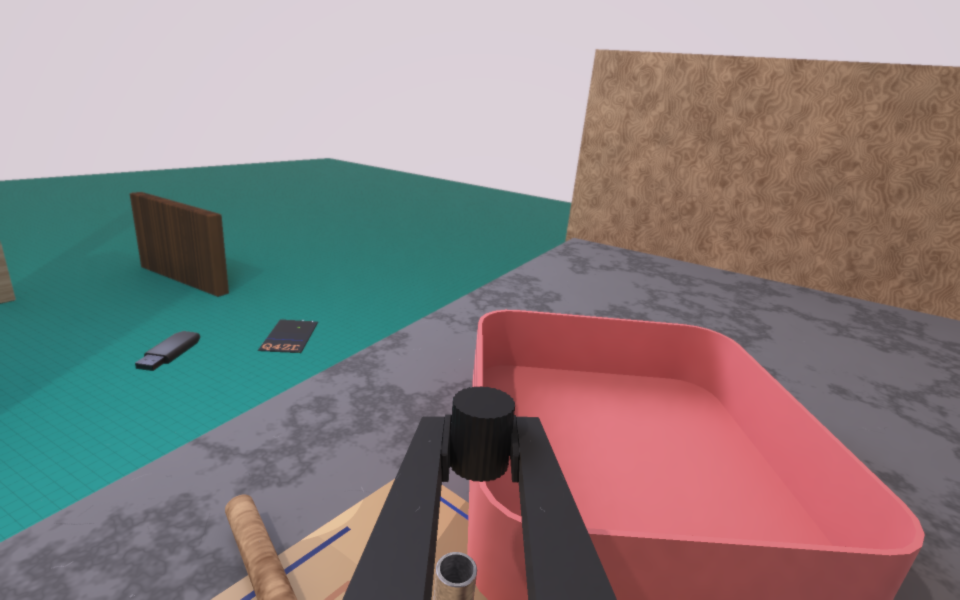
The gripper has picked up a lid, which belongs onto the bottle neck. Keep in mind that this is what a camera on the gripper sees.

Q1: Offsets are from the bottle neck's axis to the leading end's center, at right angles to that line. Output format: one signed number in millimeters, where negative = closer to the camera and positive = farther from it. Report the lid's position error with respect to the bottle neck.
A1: 6

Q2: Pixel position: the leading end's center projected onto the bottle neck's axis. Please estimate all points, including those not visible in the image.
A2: [466, 475]

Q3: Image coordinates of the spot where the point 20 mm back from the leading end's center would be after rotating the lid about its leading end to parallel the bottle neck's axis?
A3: [485, 404]

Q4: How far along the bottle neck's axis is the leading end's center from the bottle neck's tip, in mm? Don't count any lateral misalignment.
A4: 36 mm

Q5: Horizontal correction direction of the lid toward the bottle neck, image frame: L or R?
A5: L

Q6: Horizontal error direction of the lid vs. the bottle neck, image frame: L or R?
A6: R

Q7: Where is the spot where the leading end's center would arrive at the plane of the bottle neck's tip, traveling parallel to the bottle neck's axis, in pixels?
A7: [468, 553]

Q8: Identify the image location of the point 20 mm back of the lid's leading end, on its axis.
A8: [483, 402]

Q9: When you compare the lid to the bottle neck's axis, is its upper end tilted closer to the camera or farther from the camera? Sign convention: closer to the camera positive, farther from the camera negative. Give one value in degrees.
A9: -3

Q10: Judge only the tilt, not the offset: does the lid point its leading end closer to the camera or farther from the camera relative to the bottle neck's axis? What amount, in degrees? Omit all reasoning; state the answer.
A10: closer, 3°

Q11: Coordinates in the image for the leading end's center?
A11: [478, 462]

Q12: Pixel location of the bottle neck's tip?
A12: [456, 568]

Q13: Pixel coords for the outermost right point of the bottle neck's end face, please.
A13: [477, 570]
